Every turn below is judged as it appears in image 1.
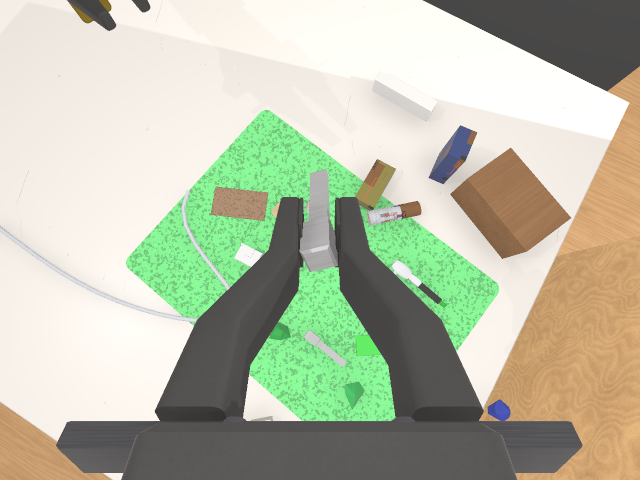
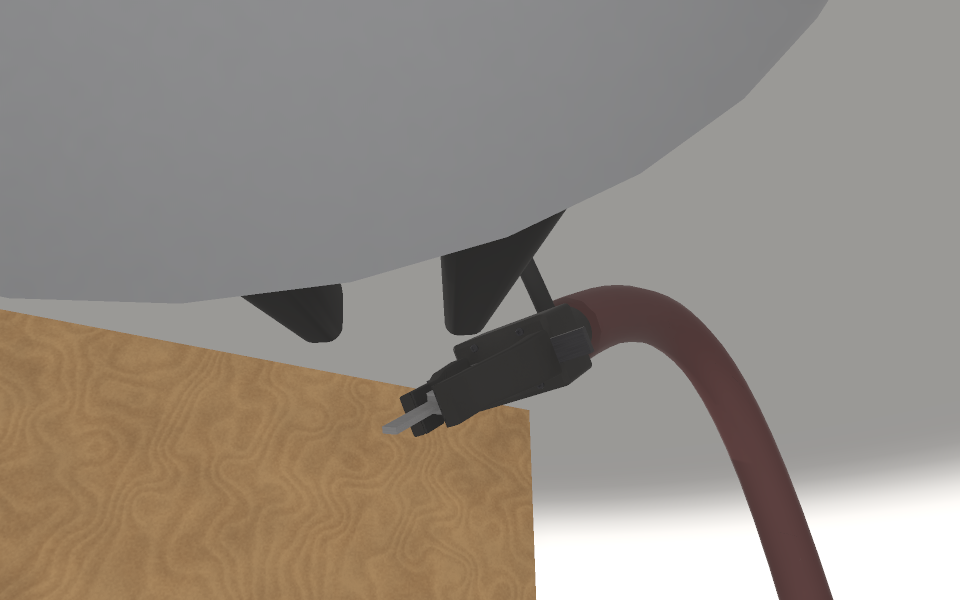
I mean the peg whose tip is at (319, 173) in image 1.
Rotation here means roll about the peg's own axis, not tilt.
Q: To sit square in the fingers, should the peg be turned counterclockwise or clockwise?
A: clockwise
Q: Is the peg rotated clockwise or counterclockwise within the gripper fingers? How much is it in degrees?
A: 18 deg counterclockwise
